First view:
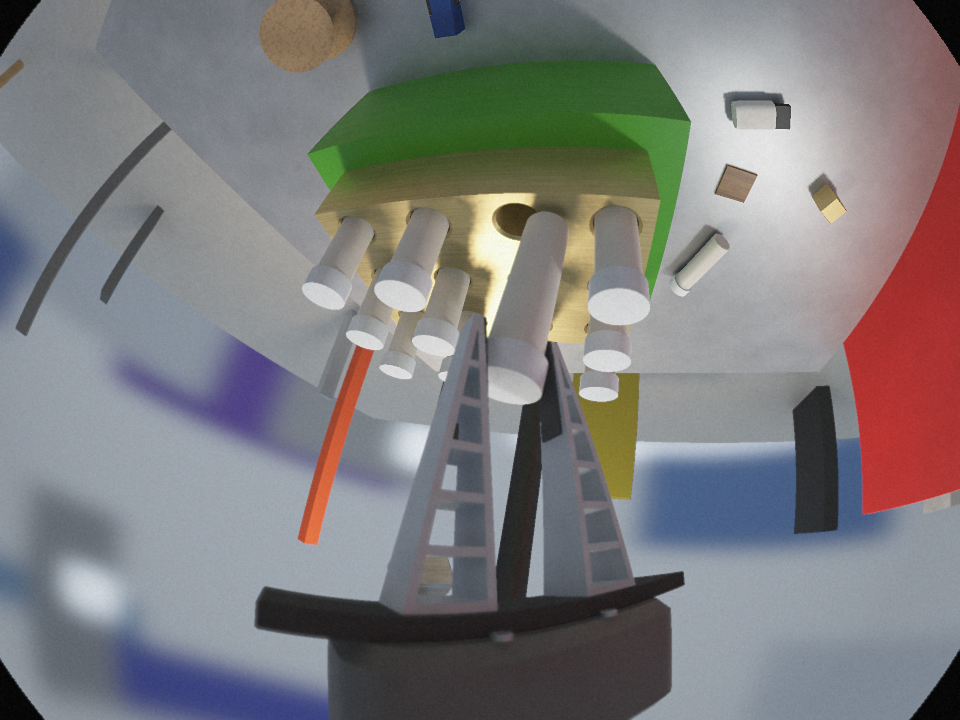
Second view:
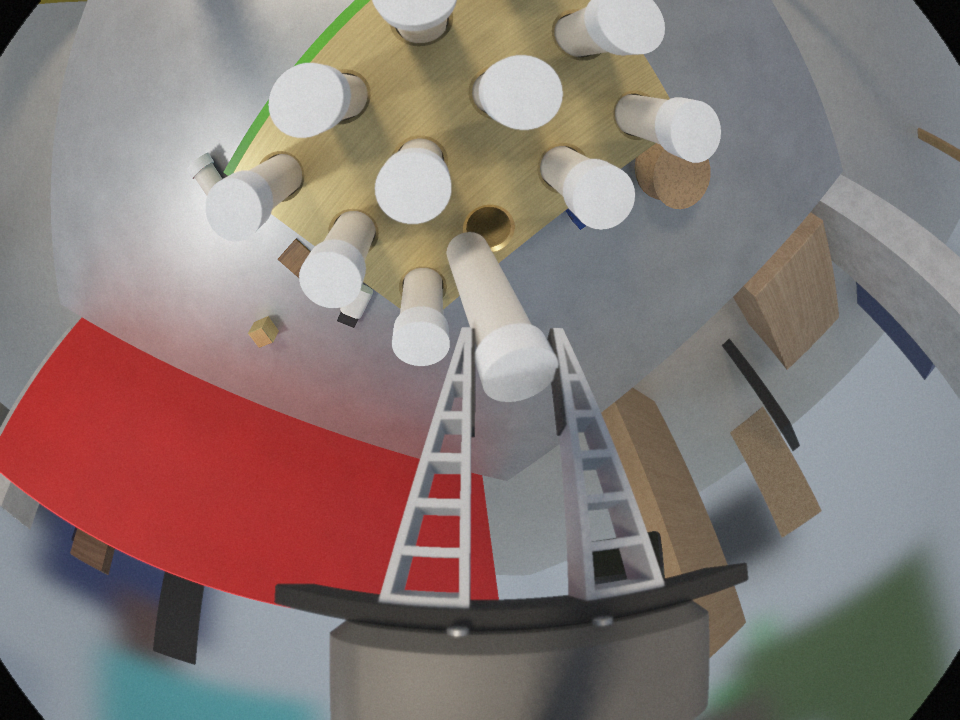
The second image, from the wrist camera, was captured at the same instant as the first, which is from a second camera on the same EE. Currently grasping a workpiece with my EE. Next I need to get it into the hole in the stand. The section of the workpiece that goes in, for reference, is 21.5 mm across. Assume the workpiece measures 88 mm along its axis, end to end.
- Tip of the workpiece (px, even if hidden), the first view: (547, 228)
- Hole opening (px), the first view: (517, 222)
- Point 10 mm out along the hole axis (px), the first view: (515, 236)
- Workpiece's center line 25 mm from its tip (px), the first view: (539, 261)
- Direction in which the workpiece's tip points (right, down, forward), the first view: [0.29, -0.83, 0.48]
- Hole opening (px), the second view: (489, 228)
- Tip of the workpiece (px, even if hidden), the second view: (467, 250)
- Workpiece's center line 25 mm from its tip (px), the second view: (478, 275)
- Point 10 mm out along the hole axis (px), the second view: (491, 236)
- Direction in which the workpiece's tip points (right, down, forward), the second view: [-0.22, -0.69, 0.69]
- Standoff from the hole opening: 3.6 mm
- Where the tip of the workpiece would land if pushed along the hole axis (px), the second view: (466, 247)
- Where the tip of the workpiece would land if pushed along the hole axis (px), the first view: (548, 223)

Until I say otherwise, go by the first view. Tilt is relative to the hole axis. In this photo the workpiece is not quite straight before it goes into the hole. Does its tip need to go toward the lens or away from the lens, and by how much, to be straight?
Toward the lens, 5°

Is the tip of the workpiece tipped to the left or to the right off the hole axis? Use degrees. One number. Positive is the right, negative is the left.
5

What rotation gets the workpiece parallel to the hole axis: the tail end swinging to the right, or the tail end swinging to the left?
Right

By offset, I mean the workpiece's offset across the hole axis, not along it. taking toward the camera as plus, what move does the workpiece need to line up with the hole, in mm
-3.0 mm

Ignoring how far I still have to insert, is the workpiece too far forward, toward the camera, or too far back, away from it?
It's too far forward.
